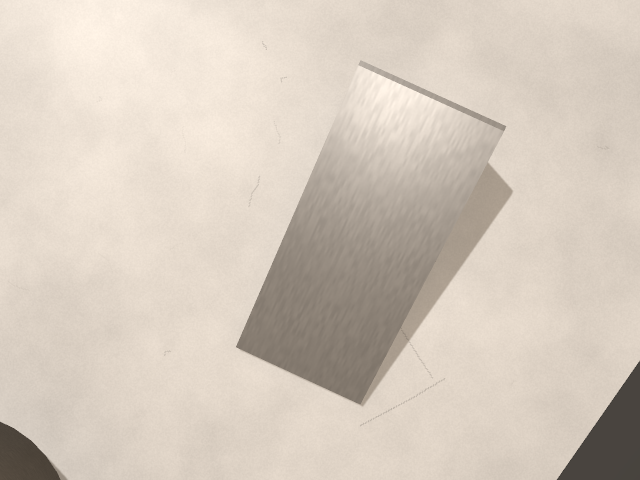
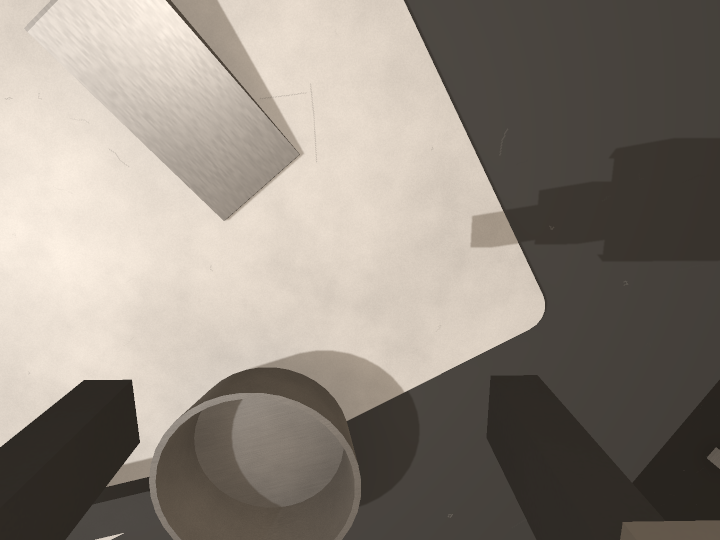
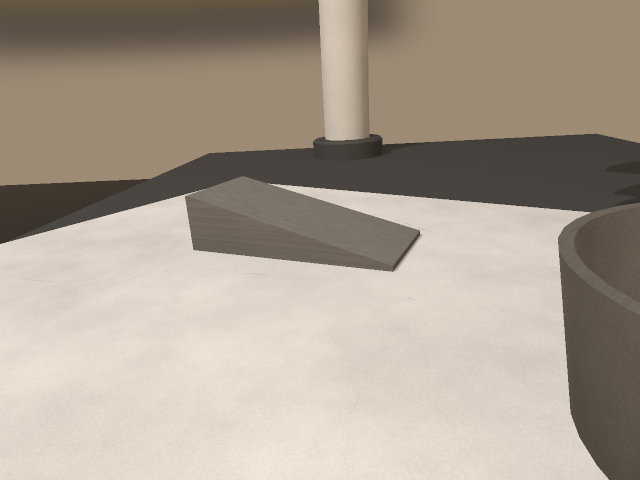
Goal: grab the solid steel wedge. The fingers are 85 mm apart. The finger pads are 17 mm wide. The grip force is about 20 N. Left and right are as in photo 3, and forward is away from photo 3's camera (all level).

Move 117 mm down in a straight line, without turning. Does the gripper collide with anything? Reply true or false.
false
